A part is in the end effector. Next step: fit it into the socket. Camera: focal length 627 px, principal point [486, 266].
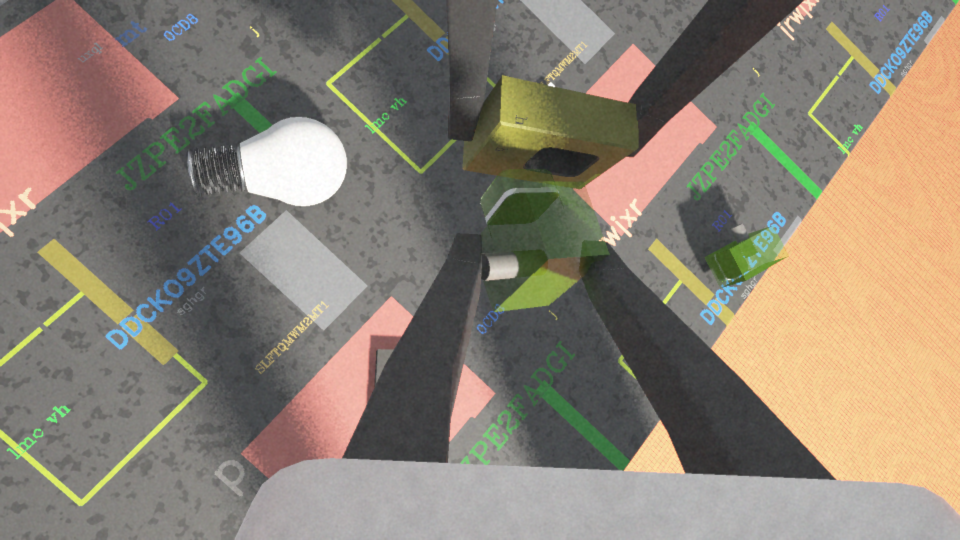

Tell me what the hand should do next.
Swing the part's back end 19° left and 8° away from the camera, pivoting on its tip. Roll it 7° counterclockwise, as seen from its back end. Shift the part 15.2 mm right and 4.0 mm away from the camera. Then slide it straight in.
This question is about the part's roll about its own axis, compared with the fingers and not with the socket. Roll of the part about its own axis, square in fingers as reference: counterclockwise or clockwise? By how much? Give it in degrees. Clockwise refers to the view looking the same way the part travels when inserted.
22° clockwise
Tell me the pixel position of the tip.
[514, 185]
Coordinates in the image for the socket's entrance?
[560, 163]
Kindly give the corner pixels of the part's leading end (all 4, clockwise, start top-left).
[501, 169], [551, 169], [525, 200], [478, 201]
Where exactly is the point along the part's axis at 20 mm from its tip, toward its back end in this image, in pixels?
[532, 237]
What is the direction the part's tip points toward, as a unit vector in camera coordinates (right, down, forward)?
[-0.27, -0.89, 0.36]
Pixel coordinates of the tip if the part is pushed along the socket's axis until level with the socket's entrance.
[515, 157]
